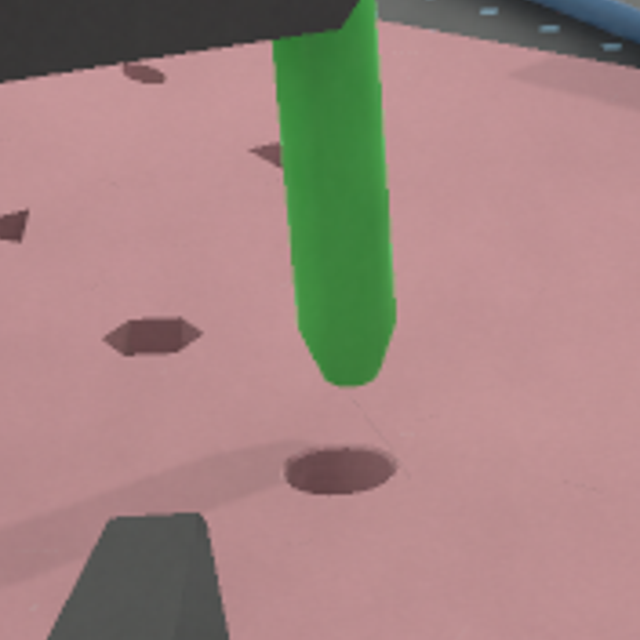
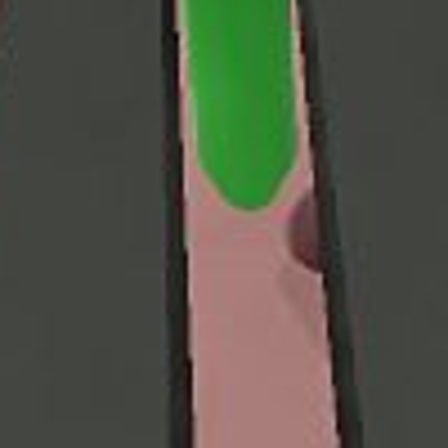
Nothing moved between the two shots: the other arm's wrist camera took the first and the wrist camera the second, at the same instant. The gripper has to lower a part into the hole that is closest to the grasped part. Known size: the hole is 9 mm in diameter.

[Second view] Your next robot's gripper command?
Tilt the part's top 9° left, pivoting on its bottom. Move the part 6.3 mm right and 1.9 mm toward the camera. Then push it straight in.
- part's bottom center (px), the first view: [350, 371]
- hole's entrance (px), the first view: [338, 468]
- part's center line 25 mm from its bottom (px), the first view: [330, 107]
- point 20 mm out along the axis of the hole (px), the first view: [324, 243]
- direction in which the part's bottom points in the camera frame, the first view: [0.03, 0.83, 0.56]
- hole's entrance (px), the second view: [341, 226]
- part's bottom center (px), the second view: [248, 186]
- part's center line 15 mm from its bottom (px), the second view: [240, 61]
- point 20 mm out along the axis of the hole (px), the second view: [295, 65]
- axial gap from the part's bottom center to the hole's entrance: 5.8 mm
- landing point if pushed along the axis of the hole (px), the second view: [262, 230]
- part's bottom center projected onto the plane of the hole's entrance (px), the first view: [354, 433]
